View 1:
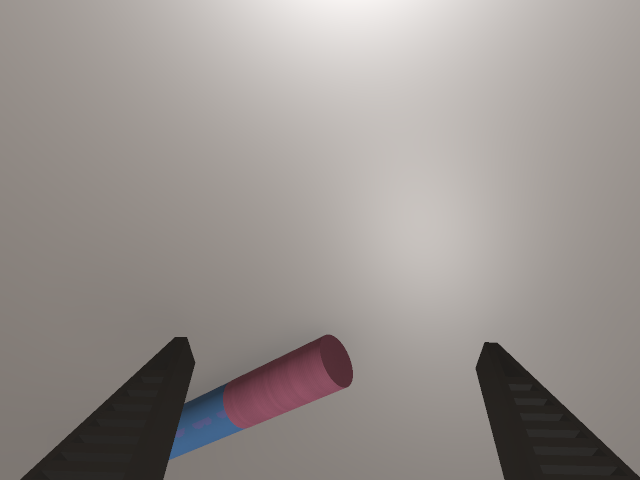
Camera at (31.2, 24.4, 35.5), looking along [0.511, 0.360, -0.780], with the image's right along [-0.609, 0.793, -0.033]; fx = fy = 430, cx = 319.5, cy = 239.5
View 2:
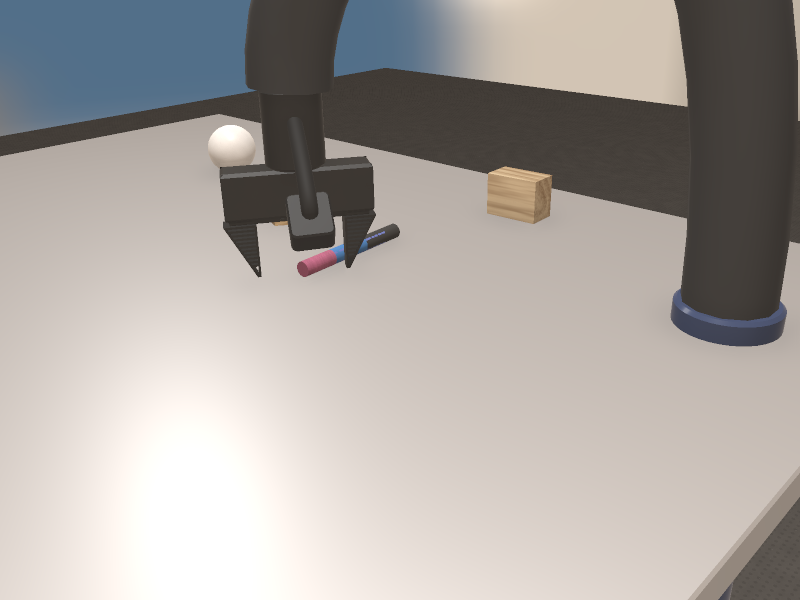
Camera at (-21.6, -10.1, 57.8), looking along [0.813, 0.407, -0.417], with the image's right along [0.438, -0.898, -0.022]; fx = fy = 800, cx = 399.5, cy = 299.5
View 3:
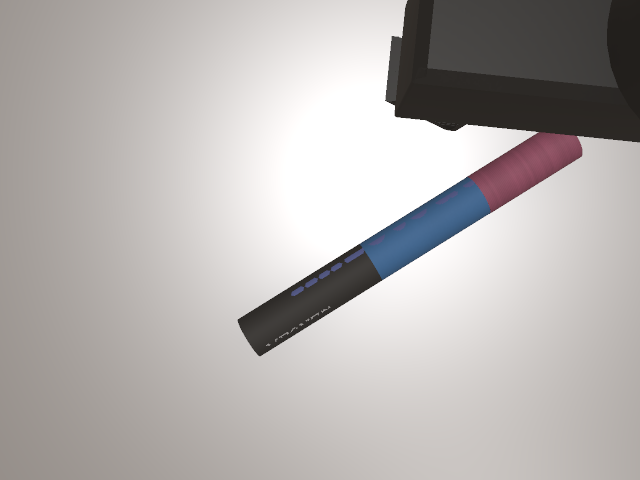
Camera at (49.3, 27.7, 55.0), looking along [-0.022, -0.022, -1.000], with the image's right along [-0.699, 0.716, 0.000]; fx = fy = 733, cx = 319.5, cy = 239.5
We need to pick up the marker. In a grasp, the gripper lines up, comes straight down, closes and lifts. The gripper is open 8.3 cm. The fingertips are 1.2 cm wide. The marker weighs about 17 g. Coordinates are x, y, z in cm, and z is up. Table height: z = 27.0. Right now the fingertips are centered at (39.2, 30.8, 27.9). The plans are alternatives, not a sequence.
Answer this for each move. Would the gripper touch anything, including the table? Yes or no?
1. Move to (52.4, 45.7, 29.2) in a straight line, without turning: Yes
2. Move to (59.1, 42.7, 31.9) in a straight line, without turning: Yes
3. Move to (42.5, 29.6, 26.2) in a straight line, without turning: Yes
